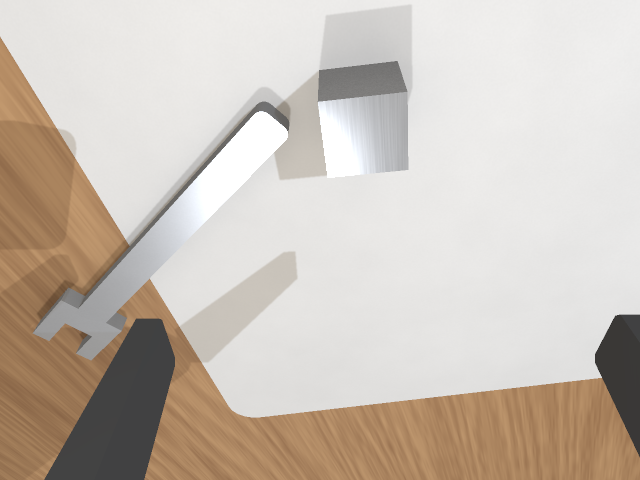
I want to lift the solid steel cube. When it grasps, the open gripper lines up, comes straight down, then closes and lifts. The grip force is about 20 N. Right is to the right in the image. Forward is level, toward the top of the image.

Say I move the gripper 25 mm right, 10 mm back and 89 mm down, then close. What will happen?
It slips out as the fingers close.

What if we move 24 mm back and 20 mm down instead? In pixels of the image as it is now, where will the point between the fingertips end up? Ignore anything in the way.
(369, 336)

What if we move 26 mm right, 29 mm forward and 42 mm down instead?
(487, 118)

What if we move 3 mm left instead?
(371, 337)

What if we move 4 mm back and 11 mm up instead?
(387, 399)

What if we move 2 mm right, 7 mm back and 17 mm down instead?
(385, 300)

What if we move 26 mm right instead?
(511, 338)

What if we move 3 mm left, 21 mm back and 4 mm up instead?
(363, 411)
